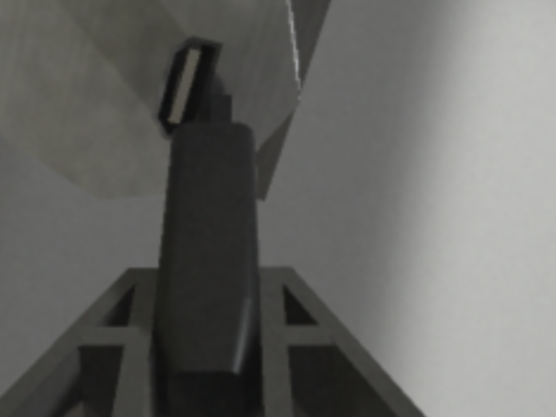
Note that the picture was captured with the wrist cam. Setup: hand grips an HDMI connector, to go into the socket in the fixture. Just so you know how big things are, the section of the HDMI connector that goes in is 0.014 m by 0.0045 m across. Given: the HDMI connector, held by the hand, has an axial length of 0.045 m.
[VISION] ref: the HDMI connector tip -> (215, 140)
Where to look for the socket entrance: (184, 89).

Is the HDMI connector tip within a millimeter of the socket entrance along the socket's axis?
Yes
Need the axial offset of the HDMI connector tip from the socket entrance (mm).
0
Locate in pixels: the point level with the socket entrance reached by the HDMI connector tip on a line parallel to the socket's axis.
(215, 139)
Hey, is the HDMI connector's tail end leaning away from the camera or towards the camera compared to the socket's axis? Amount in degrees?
0°
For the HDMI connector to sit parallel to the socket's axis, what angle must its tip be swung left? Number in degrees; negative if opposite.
-2
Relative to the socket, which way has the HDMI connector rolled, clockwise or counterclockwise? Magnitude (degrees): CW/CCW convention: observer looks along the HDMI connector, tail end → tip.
16° counterclockwise
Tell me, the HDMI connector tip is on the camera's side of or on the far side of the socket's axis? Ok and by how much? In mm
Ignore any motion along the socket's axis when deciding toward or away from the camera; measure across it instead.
7 mm to the far side
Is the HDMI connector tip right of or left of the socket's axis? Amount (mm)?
5 mm right
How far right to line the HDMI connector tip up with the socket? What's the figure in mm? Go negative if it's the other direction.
-5
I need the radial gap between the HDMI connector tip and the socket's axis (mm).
8
